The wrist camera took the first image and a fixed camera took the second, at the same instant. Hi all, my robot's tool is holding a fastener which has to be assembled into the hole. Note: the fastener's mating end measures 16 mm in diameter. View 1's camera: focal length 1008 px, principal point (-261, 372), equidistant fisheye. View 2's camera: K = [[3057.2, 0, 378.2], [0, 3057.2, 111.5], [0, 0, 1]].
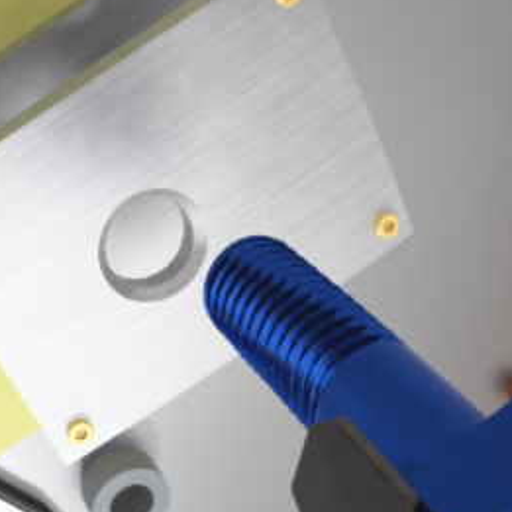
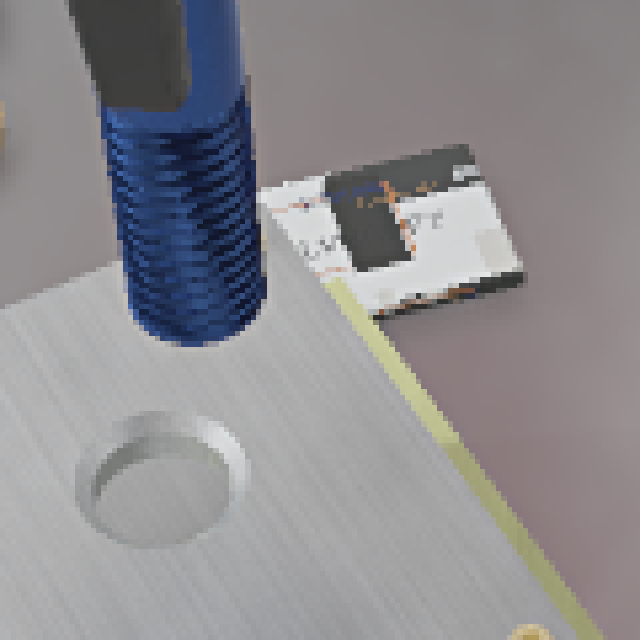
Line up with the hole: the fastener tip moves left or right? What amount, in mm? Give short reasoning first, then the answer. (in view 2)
Tip at (197, 296), hole at (161, 478)
Gap along the axis ≈ 34.3 mm
Pushed straight in, it lands at (215, 485)
Its miss has a component of 53.2 px right
Scale that way ≈ 8.39 px/mm
Offset = 53.2 / 8.39 = 6.3 mm
Answer: left, 6.3 mm

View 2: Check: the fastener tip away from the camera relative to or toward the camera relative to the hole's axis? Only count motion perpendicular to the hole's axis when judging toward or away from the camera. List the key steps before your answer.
View 2: tip at (197, 296), hole at (161, 478)
View 1: tip at (249, 284), hole at (154, 246)
Let g be the gap along the axis, d the offset away from view 2's camera, and s the offset to the right in view 2
s ≈ 6.3 mm
In view 2 it looks 19.5 mm out along the axis: 0.62 g + 0.79 d - 0.01 s = 19.5
In view 1 it looks 13.8 mm out along the axis: 0.5 g - 0.53 d - 0.68 s = 13.8
Solving: g = 34.1 mm, d = -2.0 mm
Answer: toward
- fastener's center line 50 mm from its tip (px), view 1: (444, 478)
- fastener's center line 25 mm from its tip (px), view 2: (178, 139)
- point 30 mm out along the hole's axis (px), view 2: (142, 313)
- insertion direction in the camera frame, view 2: [0.02, 0.70, 0.71]
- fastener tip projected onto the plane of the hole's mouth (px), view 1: (161, 209)
